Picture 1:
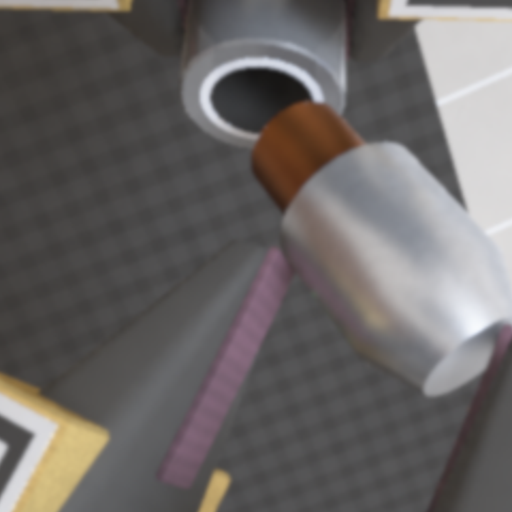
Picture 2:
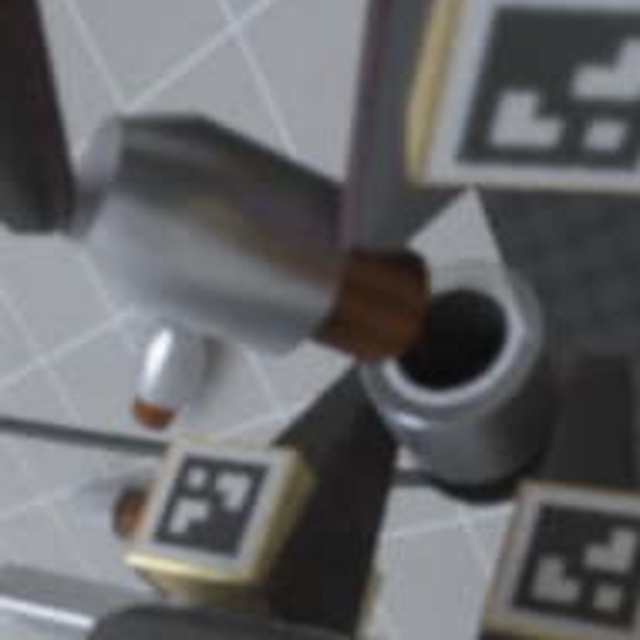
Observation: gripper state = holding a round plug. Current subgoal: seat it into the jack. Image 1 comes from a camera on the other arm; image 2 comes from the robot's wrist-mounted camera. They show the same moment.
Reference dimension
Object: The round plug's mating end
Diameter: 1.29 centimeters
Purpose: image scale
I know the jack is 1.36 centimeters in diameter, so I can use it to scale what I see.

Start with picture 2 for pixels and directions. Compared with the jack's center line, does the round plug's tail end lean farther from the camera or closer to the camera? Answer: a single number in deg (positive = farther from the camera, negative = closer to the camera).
13
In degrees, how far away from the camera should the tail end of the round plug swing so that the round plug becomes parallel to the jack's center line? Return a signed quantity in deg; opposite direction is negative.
-13
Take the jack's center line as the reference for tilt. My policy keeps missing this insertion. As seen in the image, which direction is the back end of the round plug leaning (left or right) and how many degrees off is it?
Left, 32 degrees
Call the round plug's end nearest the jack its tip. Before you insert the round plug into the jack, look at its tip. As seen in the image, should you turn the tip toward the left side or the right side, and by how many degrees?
The left side, 32 degrees
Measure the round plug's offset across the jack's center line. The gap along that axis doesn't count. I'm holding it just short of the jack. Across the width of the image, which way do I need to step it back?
To the right.
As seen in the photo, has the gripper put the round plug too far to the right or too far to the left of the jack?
It has put it too far to the left.
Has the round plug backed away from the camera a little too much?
Yes
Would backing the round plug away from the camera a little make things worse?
Yes
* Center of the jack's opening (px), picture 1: [262, 102]
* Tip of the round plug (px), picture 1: [288, 137]
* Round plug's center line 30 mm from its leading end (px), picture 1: [431, 307]
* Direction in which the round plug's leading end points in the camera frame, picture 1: [-0.51, -0.72, 0.47]
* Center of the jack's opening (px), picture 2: [449, 339]
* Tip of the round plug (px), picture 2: [405, 314]
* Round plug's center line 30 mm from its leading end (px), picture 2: [160, 210]
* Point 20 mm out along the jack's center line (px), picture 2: [398, 229]
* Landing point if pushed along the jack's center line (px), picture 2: [419, 340]
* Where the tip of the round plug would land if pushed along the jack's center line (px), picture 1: [289, 101]
